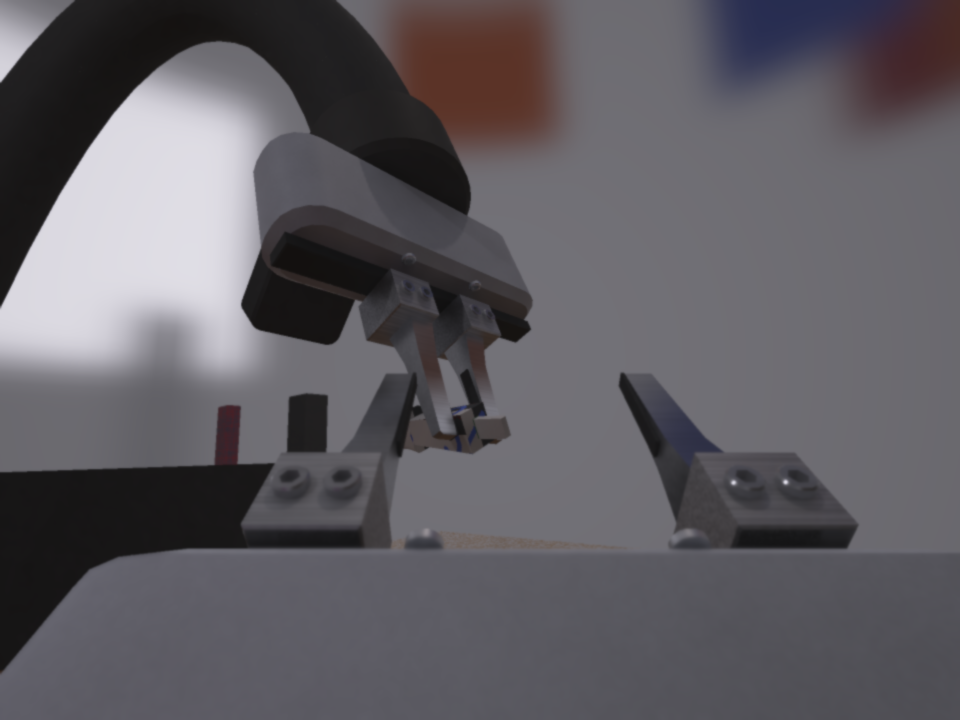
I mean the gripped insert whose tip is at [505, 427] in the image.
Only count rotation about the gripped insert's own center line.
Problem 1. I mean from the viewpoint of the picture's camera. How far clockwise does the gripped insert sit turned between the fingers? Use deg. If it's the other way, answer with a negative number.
-28
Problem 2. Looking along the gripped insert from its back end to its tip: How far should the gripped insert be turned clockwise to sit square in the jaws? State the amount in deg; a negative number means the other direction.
-28
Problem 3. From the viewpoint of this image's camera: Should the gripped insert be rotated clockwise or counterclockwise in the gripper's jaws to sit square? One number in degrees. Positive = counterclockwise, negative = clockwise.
-28
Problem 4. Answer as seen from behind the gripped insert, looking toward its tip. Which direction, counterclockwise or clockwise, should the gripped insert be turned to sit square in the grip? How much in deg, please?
28° counterclockwise
